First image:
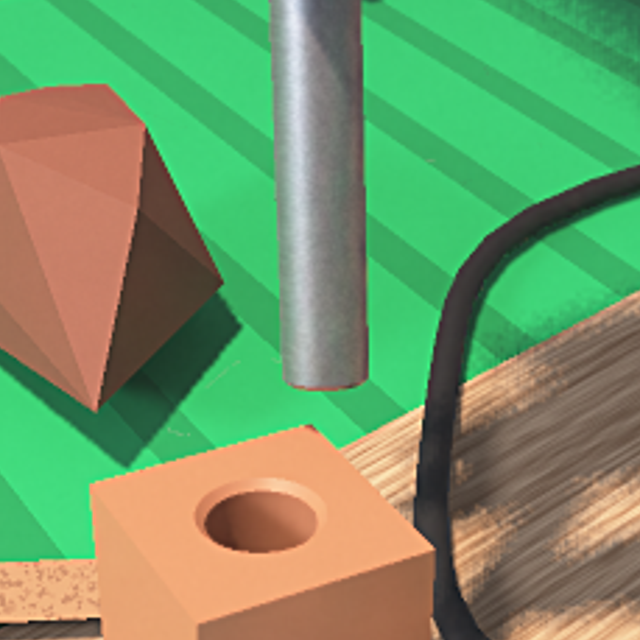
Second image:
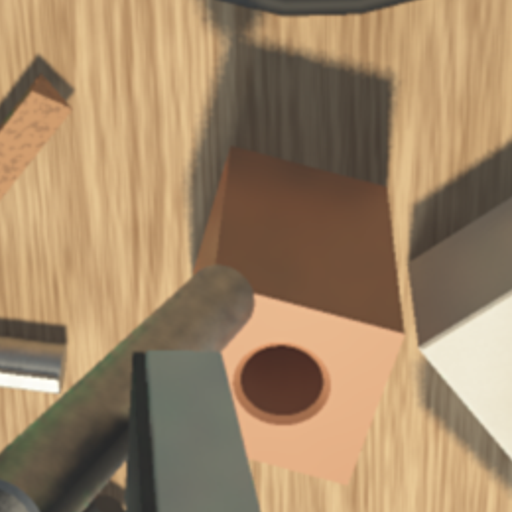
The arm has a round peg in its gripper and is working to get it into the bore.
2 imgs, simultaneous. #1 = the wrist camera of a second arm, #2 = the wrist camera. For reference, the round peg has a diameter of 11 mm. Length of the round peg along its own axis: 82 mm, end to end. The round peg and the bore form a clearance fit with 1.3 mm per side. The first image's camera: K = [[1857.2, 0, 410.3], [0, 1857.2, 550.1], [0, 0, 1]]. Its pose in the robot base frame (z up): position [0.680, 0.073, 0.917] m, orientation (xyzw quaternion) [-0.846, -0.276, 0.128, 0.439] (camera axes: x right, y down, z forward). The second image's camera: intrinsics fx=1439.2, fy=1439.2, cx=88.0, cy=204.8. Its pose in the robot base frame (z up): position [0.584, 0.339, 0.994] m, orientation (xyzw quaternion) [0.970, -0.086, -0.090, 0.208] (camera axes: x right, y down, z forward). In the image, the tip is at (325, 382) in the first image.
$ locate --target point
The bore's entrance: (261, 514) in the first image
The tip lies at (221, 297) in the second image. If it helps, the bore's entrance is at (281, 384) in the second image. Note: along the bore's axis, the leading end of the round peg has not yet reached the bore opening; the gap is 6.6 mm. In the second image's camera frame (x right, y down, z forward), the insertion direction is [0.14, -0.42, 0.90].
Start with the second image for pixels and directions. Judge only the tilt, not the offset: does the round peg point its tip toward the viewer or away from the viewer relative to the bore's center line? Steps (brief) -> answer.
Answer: Tip at (221, 297)
50 mm back along its center line: (106, 415)
If it were straight, that would be at (199, 490)
The difference has a component of 56.0 px toward the viewer
At about 6.73 px/mm, that's 56.0 / 6.73 = 8.3 mm
Its rear end leans asin(8.3 / 50) = 10° that way, so its tip points away from the viewer
Final answer: away
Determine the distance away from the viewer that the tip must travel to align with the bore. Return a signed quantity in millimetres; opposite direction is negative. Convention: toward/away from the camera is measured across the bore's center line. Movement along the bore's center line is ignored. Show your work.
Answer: The second image: tip at (221, 297), bore at (281, 384)
The first image: tip at (325, 382), bore at (261, 514)
Let g be the gap along the axis, d the offset away from the second image's camera, and s the offset to the right in the second image
s ≈ -10.4 mm
In the second image it looks -12.8 mm out along the axis: 0.53 g + 0.85 d + 0.04 s = -12.8
In the first image it looks 16.6 mm out along the axis: 0.82 g - 0.34 d - 0.45 s = 16.6
Solving: g = 6.8 mm, d = -18.8 mm
Final answer: 18.8
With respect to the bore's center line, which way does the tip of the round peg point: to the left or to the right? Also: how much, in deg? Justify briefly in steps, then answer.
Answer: Tip at (221, 297)
50 mm back along its center line: (106, 415)
If it were straight, that would be at (199, 490)
The difference has a component of 97.5 px to the left
At about 8.08 px/mm, that's 97.5 / 8.08 = 12.1 mm
Its rear end leans asin(12.1 / 50) = 14° that way, so its tip points to the right
Final answer: 14° right
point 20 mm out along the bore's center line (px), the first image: (257, 369)
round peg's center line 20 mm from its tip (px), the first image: (321, 224)
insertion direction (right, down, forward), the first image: [-0.03, 0.81, 0.58]
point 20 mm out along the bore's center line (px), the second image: (279, 454)
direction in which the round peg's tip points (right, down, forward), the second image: [0.37, -0.23, 0.90]
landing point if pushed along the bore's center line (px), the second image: (223, 278)
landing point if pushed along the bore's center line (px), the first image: (325, 426)
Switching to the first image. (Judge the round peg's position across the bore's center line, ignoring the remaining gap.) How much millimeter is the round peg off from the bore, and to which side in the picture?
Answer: 8.2 mm to the right
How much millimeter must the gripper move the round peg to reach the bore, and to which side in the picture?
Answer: 8.2 mm to the left
